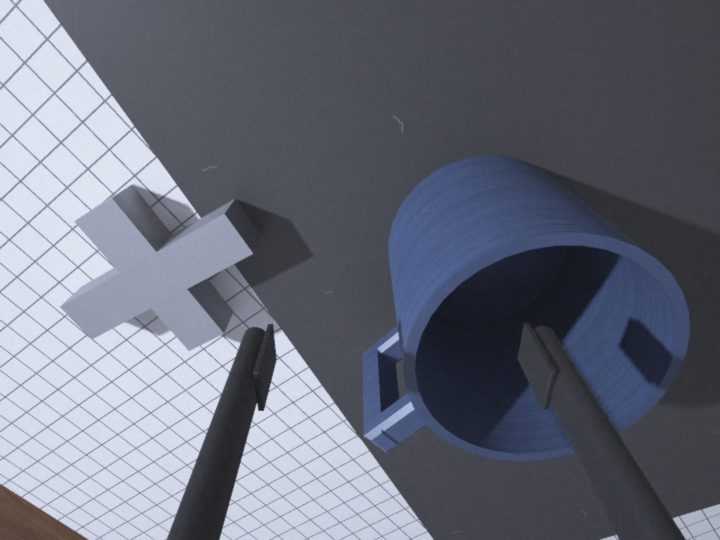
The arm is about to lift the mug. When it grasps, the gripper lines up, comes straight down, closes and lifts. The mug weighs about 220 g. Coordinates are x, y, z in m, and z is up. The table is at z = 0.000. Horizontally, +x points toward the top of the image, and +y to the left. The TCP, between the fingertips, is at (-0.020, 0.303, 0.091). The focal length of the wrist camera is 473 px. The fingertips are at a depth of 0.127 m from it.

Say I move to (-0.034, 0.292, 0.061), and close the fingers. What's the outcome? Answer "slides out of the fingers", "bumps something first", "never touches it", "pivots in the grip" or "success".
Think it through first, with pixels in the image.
Open fingertips: (326, 322) and (520, 321)
Their height above the table: 0.061 m
Way in: clear.
The fingers overlap it by 0.023 m from their tips.
Width at the pads: 0.004 m
Once gripped, the pads press on it head-on.
Weight: about 220 g
Center of mass: (488, 292), 0.035 m horizontally from the middle of where it's gripped
The pads can hold that.
Answer: success
